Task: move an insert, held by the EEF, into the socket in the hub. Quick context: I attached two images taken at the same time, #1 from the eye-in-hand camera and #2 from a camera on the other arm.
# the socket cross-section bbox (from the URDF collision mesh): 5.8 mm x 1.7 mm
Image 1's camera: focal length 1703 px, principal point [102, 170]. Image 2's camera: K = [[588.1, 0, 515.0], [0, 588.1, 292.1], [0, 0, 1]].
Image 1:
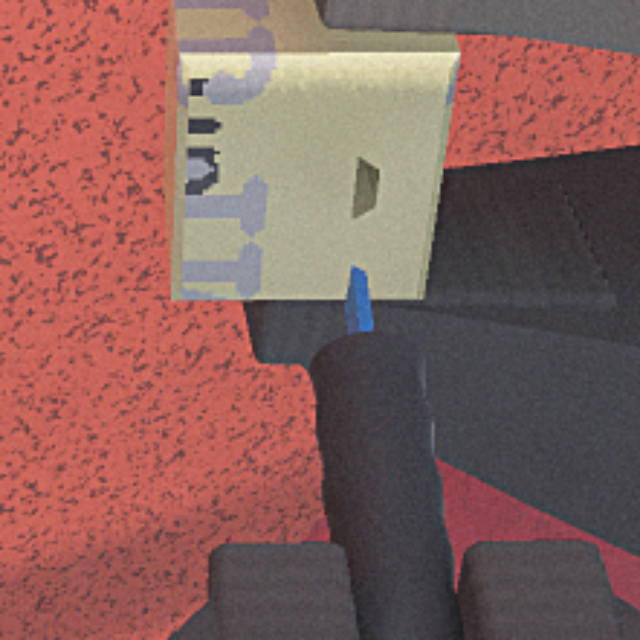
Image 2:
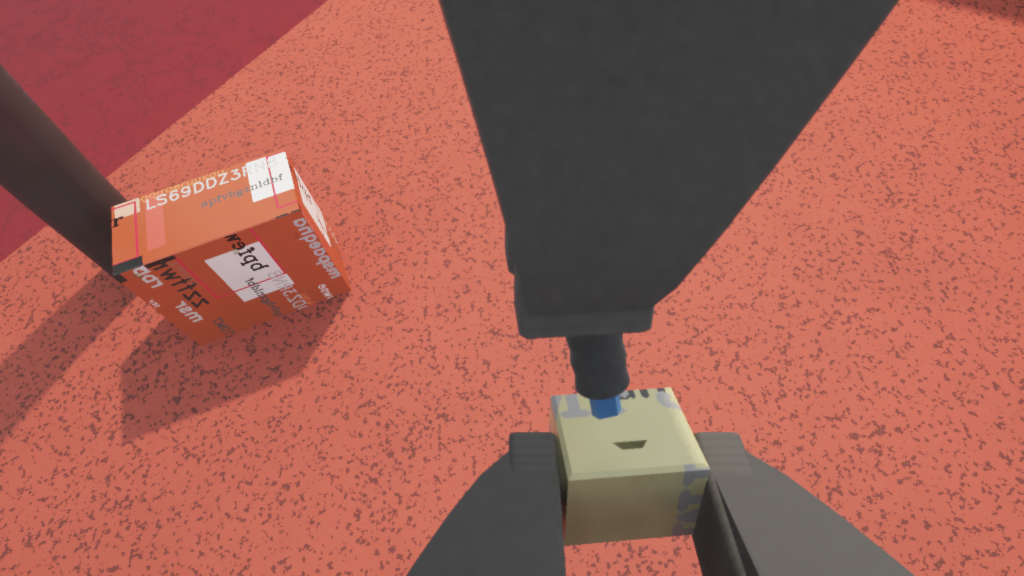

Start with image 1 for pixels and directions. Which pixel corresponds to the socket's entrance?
[366, 189]
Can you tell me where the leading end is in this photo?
[355, 285]
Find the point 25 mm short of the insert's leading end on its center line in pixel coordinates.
[397, 612]
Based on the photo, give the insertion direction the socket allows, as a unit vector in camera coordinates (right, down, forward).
[-0.01, -0.60, 0.80]
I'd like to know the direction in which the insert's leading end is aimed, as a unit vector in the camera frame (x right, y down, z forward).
[0.00, -0.75, 0.67]
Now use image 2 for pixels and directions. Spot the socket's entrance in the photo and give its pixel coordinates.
[631, 445]
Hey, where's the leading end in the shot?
[607, 415]
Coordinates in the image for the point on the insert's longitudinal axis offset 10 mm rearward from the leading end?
[599, 366]
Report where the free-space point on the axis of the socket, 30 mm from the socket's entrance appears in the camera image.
[652, 285]
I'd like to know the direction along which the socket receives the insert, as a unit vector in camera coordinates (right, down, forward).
[0.01, 0.85, 0.53]
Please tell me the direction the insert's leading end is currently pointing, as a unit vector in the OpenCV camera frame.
[0.20, 0.83, 0.53]
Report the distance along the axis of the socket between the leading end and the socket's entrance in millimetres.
5.8 mm
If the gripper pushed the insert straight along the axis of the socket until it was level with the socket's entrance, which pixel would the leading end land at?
[604, 441]
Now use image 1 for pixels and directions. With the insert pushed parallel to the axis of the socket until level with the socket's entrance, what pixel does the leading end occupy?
[345, 232]
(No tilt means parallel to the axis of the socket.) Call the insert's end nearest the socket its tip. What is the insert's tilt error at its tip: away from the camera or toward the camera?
The tip is off by 10.7° toward the camera.
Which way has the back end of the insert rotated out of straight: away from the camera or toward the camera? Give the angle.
Away from the camera, 10.7°
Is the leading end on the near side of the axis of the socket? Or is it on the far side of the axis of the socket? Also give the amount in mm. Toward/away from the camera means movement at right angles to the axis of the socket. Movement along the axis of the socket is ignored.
Far side, 3.6 mm
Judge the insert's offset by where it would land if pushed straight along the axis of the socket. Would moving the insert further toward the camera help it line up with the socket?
Yes
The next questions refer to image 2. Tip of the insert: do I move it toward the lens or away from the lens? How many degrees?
Toward the lens, 3.2°
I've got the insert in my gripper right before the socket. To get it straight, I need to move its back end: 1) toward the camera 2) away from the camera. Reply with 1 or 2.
2
